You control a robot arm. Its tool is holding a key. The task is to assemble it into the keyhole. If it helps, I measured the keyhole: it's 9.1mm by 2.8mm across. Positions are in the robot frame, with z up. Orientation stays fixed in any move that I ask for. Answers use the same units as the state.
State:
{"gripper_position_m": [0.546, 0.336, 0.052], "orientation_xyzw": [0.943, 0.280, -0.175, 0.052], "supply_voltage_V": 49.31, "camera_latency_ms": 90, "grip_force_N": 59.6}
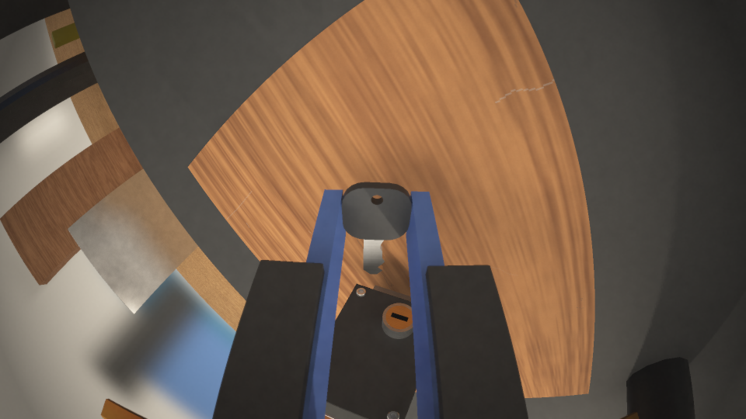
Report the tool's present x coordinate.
0.546

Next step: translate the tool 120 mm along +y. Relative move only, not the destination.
[0.000, 0.120, 0.000]
